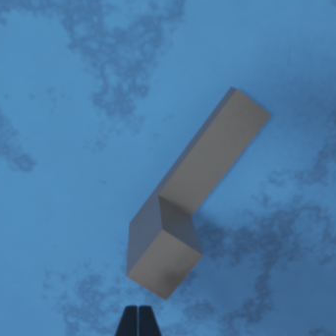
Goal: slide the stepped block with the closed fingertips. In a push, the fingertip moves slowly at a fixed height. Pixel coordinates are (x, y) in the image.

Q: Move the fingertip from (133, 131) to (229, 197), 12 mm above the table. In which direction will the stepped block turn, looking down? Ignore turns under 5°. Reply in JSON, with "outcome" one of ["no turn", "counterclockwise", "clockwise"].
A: {"outcome": "clockwise"}
